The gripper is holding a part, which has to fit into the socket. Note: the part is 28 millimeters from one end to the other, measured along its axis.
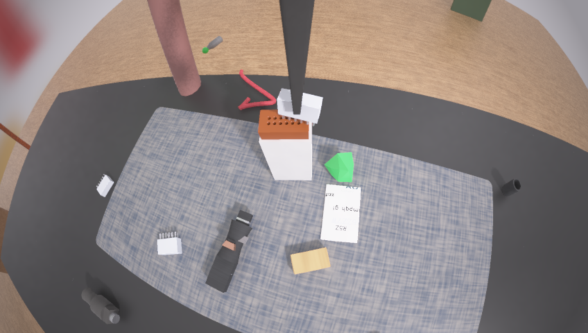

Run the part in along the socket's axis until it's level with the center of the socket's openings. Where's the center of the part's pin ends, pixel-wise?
[299, 120]
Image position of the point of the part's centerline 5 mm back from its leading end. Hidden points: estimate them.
[299, 115]
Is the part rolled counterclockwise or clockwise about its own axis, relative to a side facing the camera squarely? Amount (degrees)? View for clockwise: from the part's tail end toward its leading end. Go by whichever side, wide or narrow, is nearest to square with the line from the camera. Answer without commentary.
clockwise, 13.4°
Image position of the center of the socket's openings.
[283, 120]
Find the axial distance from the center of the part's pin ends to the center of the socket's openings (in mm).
2.7 mm
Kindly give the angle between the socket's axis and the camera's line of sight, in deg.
30.1°
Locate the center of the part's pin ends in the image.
[299, 118]
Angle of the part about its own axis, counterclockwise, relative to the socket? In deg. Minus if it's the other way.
-14.2
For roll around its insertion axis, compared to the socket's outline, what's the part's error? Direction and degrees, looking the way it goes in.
Clockwise 14.2°
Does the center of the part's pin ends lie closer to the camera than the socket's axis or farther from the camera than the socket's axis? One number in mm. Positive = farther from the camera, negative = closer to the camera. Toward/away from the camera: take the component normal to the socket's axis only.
-2.7
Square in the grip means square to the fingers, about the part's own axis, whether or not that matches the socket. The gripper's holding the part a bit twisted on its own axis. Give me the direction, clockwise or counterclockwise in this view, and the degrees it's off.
Clockwise, 15.8°
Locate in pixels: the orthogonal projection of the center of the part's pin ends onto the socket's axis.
[283, 118]
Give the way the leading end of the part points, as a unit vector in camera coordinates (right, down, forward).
[-0.02, 0.38, 0.93]
